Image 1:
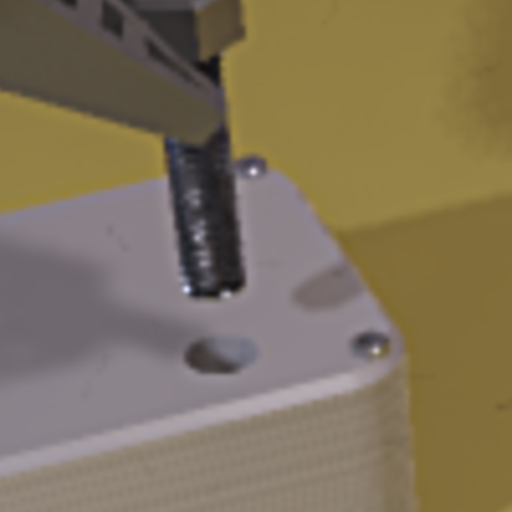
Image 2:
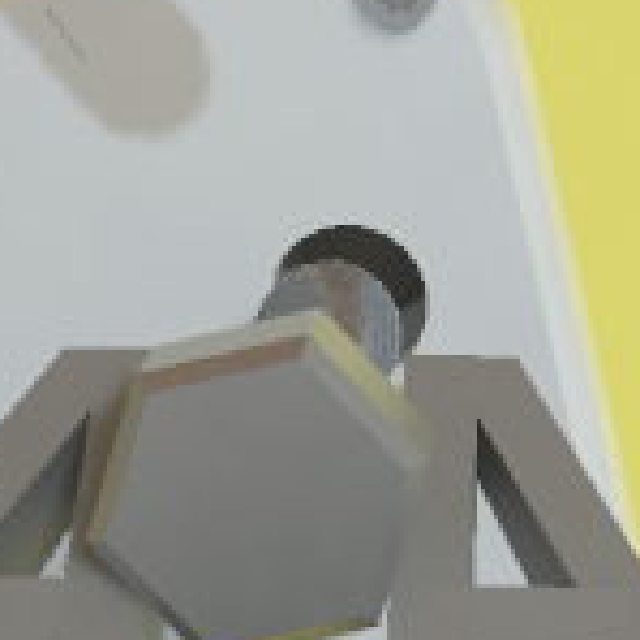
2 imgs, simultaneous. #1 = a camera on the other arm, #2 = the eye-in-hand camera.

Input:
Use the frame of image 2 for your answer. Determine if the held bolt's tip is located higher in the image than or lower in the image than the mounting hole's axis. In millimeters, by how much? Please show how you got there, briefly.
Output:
Tip at [330, 331], mounting hole at [347, 304]
Gap along the axis ≈ 9.5 mm
Pushed straight in, it lands at [343, 301]
Its miss has a component of 2.8 px up in the image
Scale that way ≈ 17.2 px/mm
Offset = 2.8 / 17.2 = 0.2 mm
So: higher, 0.2 mm

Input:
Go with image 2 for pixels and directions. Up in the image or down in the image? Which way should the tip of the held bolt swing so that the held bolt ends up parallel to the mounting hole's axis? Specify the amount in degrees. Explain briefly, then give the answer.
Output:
Tip at [330, 331]
30 mm back along its center line: [278, 453]
If it were straight, that would be at [276, 453]
The difference has a component of 0.3 px down in the image
At about 22.47 px/mm, that's 0.3 / 22.47 = 0.0 mm
Its back end leans asin(0.0 / 30) = 0° that way
So: 0 degrees

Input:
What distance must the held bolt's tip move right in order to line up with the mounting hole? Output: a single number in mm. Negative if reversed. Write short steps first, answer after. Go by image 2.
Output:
Tip at [330, 331], mounting hole at [347, 304]
Gap along the axis ≈ 9.5 mm
Pushed straight in, it lands at [343, 301]
Its miss has a component of 4.4 px left
Scale that way ≈ 17.36 px/mm
Offset = 4.4 / 17.36 = 0.3 mm
So: 0.3

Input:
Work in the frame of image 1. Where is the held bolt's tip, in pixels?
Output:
[214, 286]

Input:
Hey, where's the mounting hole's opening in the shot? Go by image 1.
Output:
[221, 354]

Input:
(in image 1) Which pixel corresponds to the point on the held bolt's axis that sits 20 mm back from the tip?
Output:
[196, 137]

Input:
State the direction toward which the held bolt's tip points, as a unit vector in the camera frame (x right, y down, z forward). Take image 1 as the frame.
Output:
[0.10, 0.79, 0.60]

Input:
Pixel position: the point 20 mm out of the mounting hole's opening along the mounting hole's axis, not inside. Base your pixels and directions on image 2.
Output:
[318, 371]

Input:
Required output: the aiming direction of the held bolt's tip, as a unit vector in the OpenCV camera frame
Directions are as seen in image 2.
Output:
[-0.04, -0.11, 0.99]

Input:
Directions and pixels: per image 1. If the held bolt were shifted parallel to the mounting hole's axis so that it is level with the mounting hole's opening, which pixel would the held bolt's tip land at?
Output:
[222, 353]
